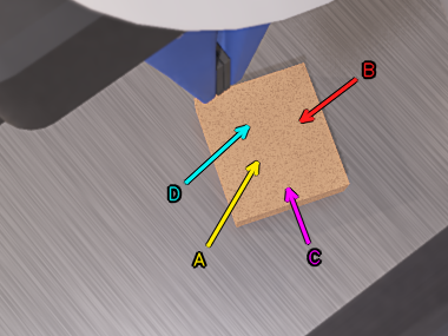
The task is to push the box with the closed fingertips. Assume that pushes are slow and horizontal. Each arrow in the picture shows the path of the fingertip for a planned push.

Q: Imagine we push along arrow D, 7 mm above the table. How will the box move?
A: It slides, and turns clockwise by about 25° (seen from above).
